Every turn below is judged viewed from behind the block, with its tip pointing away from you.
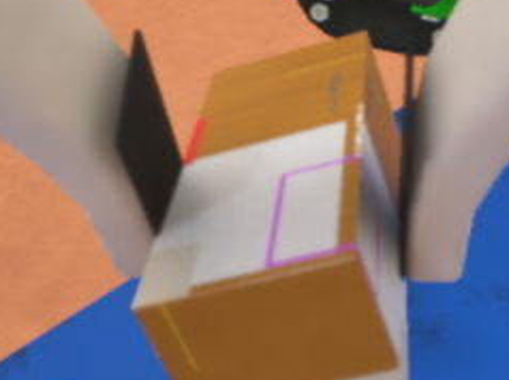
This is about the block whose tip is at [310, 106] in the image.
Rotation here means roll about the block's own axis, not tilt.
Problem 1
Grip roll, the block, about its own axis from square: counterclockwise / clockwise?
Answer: Counterclockwise
